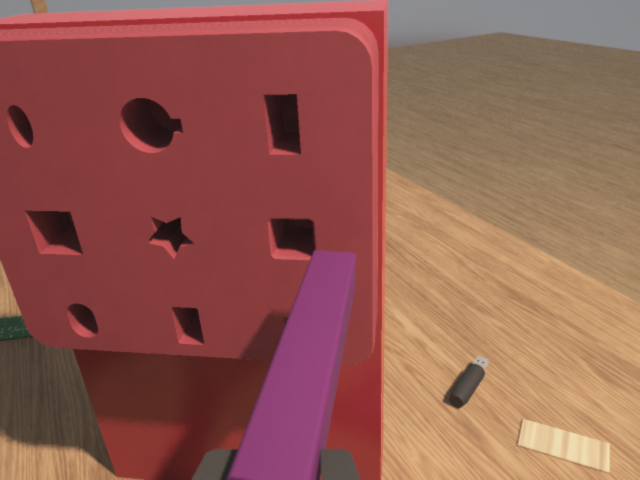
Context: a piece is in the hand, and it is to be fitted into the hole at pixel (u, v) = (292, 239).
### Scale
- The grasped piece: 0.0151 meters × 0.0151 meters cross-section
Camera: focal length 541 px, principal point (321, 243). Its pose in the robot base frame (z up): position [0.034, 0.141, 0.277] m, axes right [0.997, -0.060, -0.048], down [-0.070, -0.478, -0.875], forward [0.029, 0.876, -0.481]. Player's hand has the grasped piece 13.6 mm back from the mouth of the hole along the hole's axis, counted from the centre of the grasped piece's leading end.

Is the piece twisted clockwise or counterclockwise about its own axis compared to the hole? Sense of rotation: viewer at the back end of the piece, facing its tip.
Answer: clockwise
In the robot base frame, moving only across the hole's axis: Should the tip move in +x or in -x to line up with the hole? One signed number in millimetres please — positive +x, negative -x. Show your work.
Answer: Move right ≈ -17.7 mm, along [0.93, -0.19, -0.31]
Move away from the camera ≈ 0.8 mm, along [-0.30, 0.06, -0.95]
x: -17.7 × 0.93 + 0.8 × -0.3 = -16.7 mm
=> -16.7
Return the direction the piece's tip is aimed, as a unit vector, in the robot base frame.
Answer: [0.20, 0.98, -0.09]
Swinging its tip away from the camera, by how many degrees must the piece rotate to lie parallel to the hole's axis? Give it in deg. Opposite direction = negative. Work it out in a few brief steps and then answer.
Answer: If it were straight, the piece would be seen about 33° from end-on
It's seen about 27° from end-on
Its back end leans 33 - 27 = 6° toward the camera, so its tip points away from the camera
=> -6
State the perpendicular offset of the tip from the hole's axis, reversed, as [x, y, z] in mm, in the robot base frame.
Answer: [-16.8, 3.4, 4.7]
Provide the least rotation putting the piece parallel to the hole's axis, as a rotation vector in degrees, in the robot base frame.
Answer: [5, -1, 0]
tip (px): (334, 271)
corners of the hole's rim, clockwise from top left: (269, 219), (311, 220), (314, 258), (273, 256)
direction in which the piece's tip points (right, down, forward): [0.14, -0.40, 0.91]
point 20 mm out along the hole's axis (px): (281, 267)
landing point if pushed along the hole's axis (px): (338, 251)
